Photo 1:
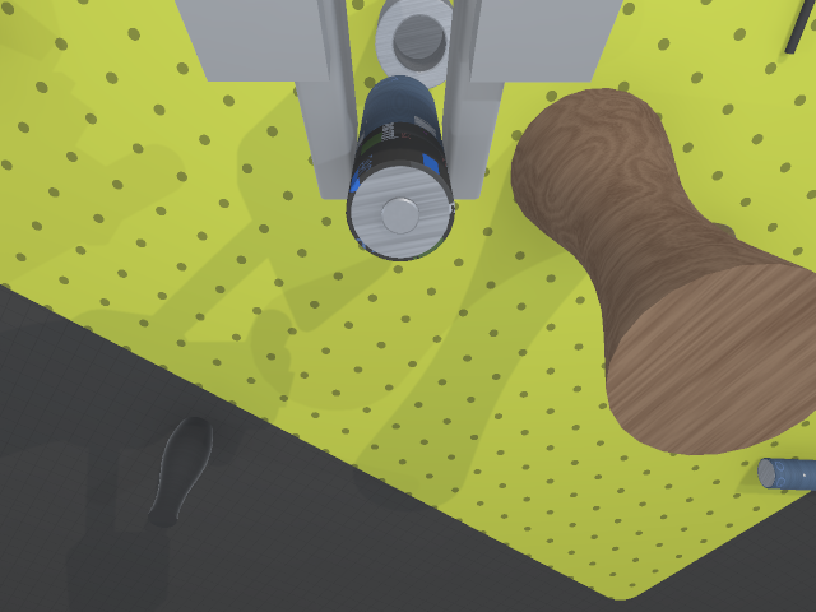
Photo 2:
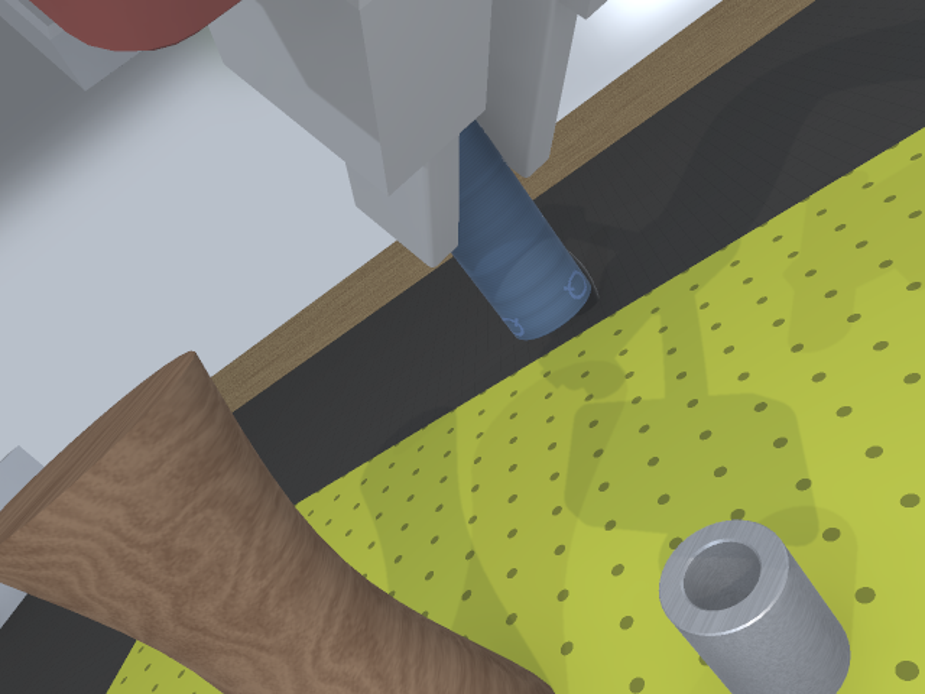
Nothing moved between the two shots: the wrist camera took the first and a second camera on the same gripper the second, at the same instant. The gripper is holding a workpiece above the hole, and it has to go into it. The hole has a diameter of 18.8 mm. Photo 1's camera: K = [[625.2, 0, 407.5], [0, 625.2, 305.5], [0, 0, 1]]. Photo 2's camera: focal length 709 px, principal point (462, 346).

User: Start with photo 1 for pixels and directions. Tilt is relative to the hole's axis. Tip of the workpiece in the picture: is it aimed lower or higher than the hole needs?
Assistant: lower

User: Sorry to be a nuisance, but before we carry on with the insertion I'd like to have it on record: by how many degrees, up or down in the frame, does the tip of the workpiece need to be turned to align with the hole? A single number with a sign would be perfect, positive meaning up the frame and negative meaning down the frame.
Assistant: +1.6°
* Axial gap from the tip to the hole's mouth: 76 mm
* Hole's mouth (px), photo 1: (419, 44)
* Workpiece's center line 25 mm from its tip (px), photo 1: (400, 141)
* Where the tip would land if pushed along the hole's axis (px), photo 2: (730, 547)

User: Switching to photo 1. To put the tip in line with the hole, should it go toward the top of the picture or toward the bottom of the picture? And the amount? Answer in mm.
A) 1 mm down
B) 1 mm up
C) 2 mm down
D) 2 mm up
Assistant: D
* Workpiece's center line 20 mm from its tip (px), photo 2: (496, 233)
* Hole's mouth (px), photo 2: (719, 573)
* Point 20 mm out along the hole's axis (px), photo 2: (676, 518)
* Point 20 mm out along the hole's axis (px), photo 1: (421, 56)
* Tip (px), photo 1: (399, 112)
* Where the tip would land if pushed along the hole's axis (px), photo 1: (399, 50)
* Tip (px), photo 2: (552, 310)

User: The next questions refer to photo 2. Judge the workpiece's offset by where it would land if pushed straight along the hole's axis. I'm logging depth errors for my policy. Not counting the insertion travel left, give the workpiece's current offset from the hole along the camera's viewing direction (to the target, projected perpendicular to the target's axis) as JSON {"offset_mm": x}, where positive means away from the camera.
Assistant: {"offset_mm": 5}
